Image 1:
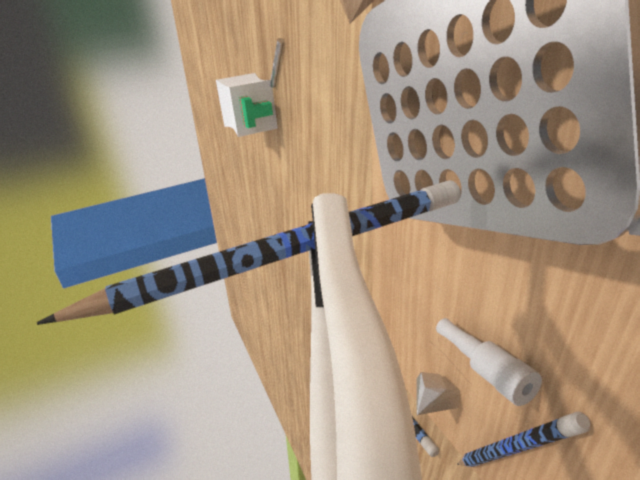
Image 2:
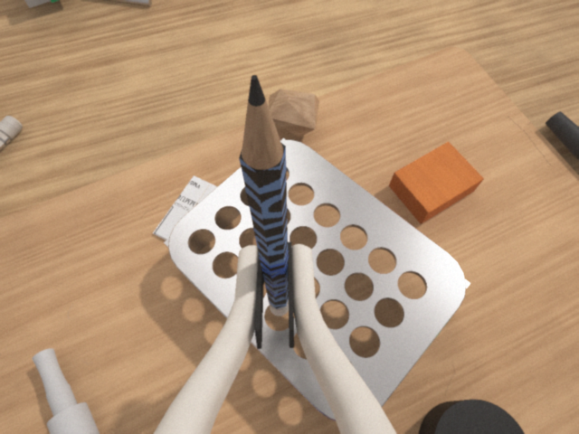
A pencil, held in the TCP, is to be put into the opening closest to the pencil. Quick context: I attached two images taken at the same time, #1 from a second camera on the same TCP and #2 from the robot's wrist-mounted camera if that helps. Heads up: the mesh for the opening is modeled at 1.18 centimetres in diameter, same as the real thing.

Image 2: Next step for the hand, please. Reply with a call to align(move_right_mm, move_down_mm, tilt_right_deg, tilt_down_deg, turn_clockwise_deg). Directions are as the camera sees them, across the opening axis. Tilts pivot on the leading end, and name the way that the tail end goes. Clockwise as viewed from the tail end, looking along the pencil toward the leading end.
align(-0.3, 1.2, 0, 0, 0)
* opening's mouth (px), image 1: [480, 186]
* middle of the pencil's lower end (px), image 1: [454, 191]
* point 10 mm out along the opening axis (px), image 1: [455, 194]
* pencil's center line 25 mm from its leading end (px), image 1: [386, 212]
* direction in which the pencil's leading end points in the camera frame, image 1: [0.90, -0.29, 0.34]
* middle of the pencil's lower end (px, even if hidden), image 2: [279, 306]
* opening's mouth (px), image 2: [279, 315]
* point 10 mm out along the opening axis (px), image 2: [278, 309]
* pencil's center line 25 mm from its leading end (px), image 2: [277, 288]
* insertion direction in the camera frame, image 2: [0.01, 0.43, 0.90]
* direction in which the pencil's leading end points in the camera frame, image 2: [0.01, 0.42, 0.91]
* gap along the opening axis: 9.7 mm
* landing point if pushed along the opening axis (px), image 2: [280, 312]
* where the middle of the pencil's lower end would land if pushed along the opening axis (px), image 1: [479, 183]

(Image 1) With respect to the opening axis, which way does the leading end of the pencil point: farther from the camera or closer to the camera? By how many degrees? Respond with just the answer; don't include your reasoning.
0°
